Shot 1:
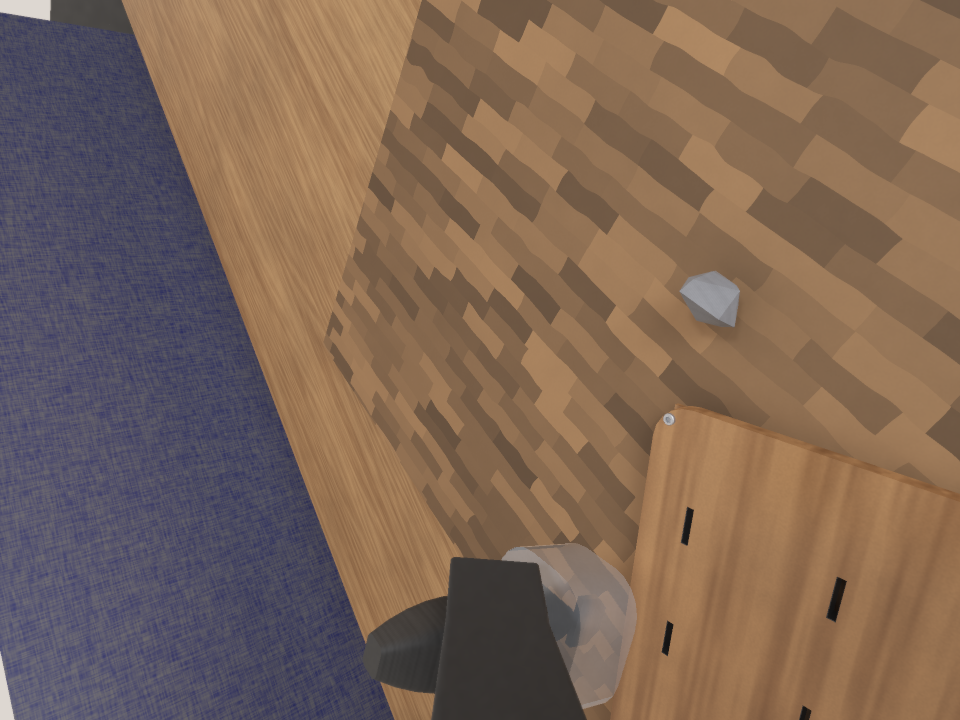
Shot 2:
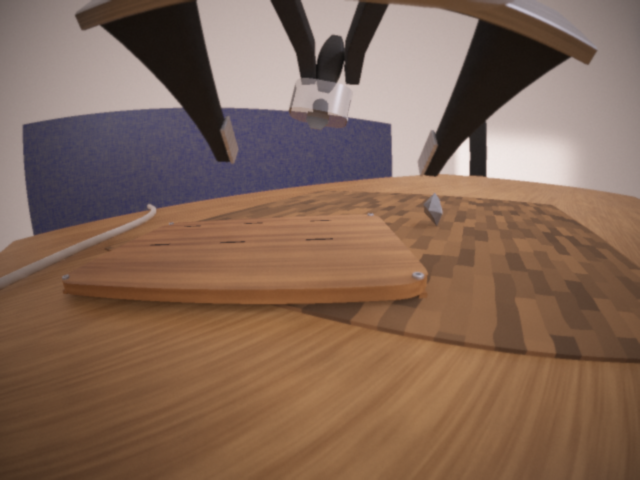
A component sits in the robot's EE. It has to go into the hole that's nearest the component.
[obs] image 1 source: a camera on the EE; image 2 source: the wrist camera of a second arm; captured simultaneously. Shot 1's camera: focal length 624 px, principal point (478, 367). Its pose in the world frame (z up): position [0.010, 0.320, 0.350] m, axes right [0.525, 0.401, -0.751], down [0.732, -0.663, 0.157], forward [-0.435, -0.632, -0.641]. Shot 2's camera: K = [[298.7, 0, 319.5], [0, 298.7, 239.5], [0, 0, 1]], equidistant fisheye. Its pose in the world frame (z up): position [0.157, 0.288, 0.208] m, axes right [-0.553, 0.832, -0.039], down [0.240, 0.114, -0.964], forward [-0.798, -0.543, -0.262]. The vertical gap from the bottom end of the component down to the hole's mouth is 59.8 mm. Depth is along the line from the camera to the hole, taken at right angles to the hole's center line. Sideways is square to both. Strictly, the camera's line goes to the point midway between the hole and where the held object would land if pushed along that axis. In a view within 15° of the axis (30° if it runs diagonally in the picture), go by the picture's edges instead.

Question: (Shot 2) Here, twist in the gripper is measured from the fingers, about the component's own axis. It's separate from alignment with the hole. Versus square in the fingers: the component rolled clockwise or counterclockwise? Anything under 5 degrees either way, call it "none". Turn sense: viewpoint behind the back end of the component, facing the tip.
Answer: none
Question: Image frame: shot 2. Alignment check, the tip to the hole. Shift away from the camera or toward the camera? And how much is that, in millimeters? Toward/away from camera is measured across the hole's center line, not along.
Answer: 10.3 mm away
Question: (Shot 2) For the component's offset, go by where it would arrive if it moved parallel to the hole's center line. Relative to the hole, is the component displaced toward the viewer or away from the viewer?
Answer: Toward the viewer
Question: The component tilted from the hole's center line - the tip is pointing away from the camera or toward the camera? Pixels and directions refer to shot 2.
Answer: toward
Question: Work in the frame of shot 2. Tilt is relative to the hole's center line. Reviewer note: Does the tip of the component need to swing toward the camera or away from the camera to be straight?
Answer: The tip needs to swing 9° away from the camera.
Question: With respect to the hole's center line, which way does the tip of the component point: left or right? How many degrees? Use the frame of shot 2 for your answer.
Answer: 14 degrees left
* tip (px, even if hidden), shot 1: (601, 617)
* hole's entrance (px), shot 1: (687, 526)
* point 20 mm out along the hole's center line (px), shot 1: (653, 546)
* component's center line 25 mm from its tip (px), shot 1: (530, 629)
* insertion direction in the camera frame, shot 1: [0.75, -0.16, 0.64]
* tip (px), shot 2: (315, 128)
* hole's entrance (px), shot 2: (320, 220)
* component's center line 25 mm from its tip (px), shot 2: (323, 92)
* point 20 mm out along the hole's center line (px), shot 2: (319, 190)
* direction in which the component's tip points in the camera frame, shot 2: [-0.20, 0.97, 0.11]
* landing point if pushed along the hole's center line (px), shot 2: (319, 223)
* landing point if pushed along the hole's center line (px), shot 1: (714, 542)
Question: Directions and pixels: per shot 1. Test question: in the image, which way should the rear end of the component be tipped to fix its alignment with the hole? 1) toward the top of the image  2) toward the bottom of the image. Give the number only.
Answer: 2
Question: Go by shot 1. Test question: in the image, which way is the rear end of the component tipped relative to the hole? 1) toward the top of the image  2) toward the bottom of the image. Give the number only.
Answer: 1
